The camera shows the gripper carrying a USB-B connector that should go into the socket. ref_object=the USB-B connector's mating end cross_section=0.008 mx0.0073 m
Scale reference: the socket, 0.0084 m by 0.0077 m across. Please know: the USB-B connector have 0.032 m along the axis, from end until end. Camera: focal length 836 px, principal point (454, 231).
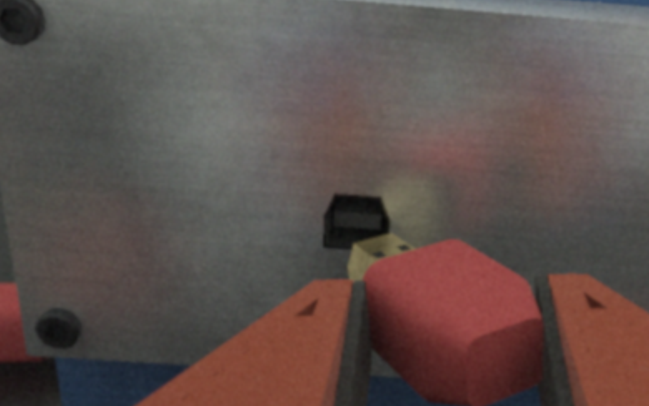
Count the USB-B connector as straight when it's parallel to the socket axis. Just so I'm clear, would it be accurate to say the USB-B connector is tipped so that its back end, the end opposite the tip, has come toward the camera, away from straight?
Yes

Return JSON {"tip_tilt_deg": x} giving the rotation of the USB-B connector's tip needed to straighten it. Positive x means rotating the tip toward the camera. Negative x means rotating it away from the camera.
{"tip_tilt_deg": 11}

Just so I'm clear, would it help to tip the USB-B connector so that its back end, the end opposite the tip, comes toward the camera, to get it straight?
No

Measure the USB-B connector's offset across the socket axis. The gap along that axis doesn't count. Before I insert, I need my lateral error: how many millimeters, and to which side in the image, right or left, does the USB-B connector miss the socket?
3.3 mm, right

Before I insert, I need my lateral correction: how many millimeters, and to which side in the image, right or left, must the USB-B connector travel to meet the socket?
3.3 mm, left

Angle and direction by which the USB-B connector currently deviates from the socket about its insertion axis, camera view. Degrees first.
7° counterclockwise

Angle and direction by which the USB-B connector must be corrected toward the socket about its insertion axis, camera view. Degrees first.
7° clockwise

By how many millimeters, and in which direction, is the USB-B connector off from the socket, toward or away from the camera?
3.4 mm away from the camera

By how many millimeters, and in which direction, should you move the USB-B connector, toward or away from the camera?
3.4 mm toward the camera

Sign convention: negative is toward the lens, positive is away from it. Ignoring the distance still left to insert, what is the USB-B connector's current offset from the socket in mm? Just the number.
3.4

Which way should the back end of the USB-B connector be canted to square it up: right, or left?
It should be canted left.

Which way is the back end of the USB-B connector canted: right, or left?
It's canted right.

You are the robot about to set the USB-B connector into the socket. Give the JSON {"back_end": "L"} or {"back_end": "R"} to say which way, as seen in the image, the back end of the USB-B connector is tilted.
{"back_end": "R"}
